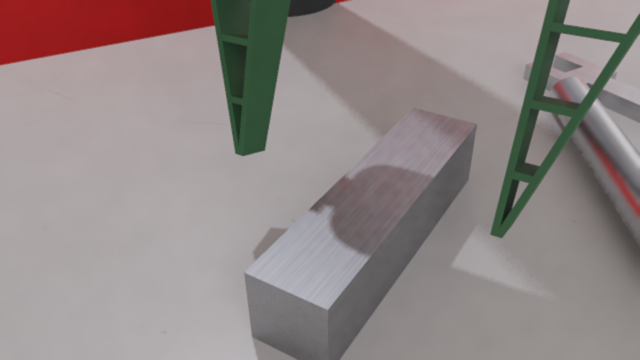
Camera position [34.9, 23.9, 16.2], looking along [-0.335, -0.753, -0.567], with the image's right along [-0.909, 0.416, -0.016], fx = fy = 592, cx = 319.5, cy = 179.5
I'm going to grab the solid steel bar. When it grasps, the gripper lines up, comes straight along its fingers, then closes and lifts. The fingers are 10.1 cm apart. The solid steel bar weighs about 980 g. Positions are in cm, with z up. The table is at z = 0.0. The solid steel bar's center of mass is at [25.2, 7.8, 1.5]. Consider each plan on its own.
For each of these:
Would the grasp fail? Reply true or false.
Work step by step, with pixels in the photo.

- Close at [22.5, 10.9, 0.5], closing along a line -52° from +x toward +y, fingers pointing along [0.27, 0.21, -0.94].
Open fingertips: [358, 226] and [620, 306]
Their height above the table: 0.5 cm
Way in: a finger hits the solid steel bar at [372, 153].
Answer: true

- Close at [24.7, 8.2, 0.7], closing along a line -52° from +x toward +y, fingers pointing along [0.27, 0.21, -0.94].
Open fingertips: [288, 201] and [523, 273]
Their height above the table: 0.7 cm
Way in: clear.
The fingers overlap it by 2.8 cm from their tips.
Width at the pads: 3.2 cm
Once gripped, the pads press on it head-on.
Weight: about 980 g
Center of mass: [378, 217]
The pads can hold that.
Answer: false

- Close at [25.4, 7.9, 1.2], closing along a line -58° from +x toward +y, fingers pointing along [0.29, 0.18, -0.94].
Open fingertips: [276, 187] and [499, 273]
Their height above the table: 1.2 cm
Way in: clear.
The fingers overlap it by 2.3 cm from their tips.
Width at the pads: 3.1 cm
Once gripped, the pads press on it head-on.
Weight: about 980 g
Center of mass: [378, 217]
The pads can hold that.
Answer: false
